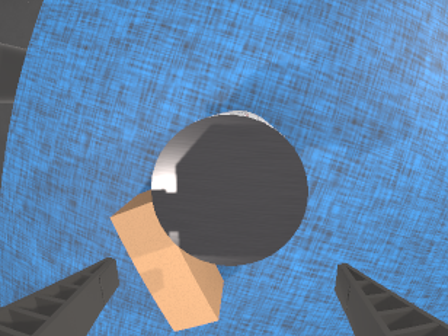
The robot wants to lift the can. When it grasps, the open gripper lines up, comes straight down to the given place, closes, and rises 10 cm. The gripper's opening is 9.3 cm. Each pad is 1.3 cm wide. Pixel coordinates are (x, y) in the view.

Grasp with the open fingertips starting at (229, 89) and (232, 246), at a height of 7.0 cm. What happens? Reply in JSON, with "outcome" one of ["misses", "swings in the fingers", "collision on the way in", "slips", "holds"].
{"outcome": "holds"}
